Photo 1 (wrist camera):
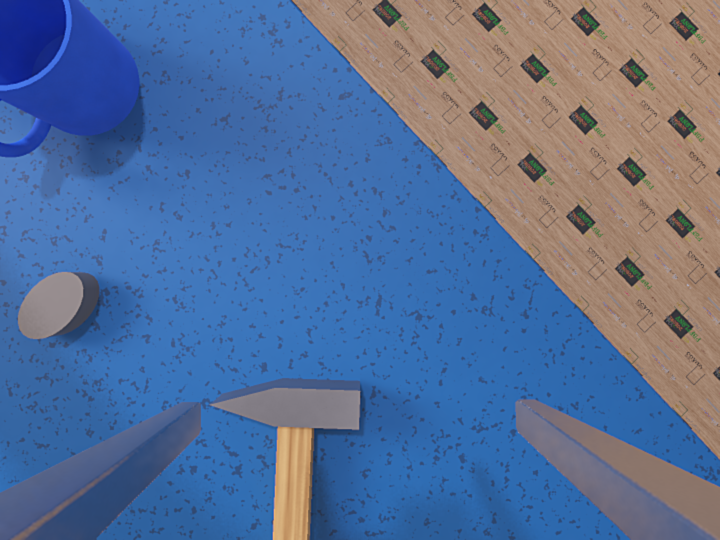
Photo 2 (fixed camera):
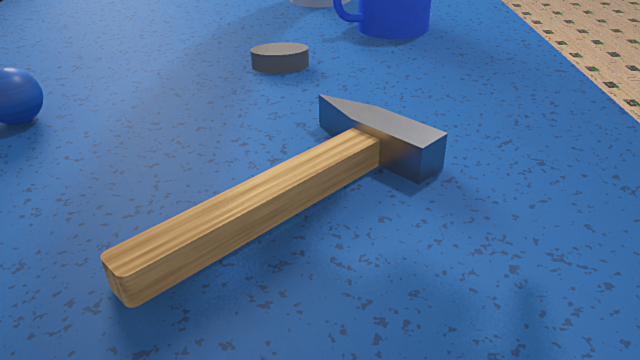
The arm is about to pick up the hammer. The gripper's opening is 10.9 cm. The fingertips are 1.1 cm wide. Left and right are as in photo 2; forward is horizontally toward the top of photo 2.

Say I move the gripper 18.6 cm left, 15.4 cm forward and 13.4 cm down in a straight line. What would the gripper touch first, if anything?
Nothing
